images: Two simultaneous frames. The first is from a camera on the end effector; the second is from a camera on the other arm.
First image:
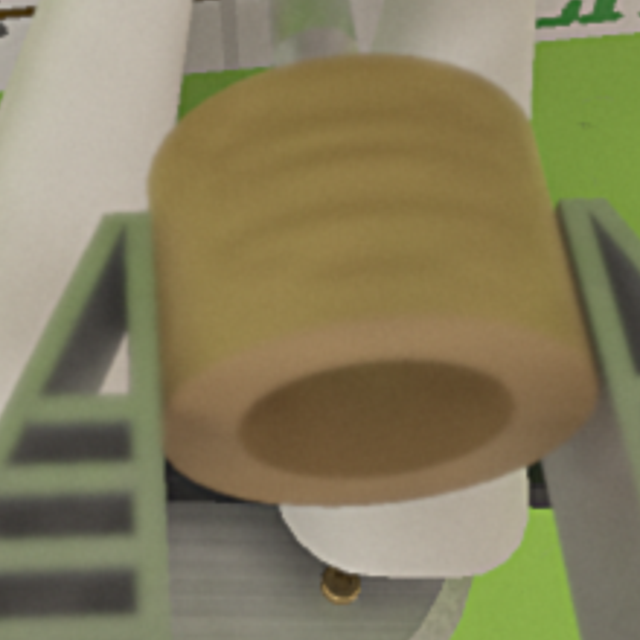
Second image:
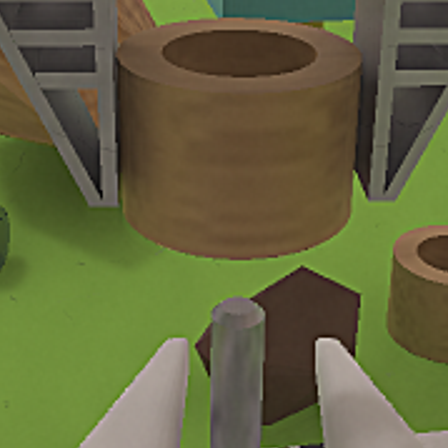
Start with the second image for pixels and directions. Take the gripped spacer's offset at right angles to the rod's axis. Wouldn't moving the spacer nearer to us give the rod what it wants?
Yes
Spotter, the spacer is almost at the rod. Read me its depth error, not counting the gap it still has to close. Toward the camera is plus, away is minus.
-2.4 mm
